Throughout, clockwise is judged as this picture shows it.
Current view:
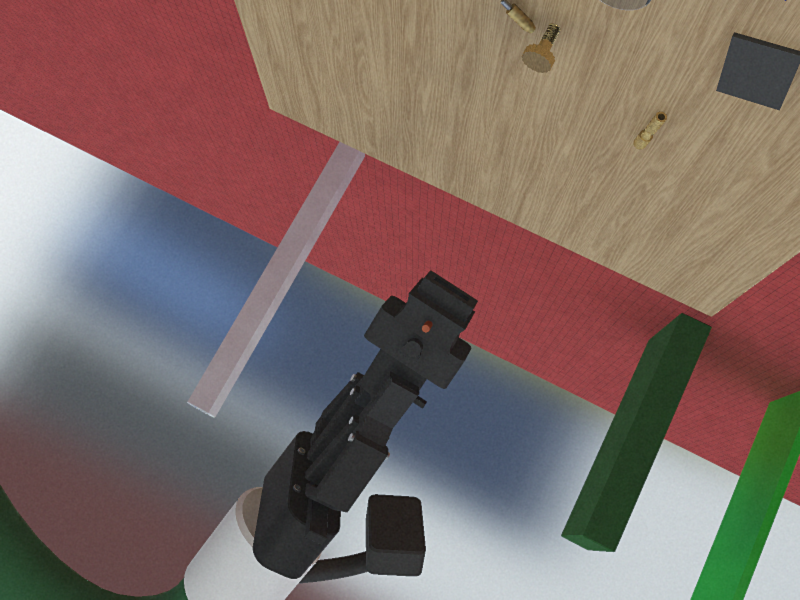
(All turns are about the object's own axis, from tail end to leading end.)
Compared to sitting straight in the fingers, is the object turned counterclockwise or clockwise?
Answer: clockwise
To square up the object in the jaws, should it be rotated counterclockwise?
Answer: yes
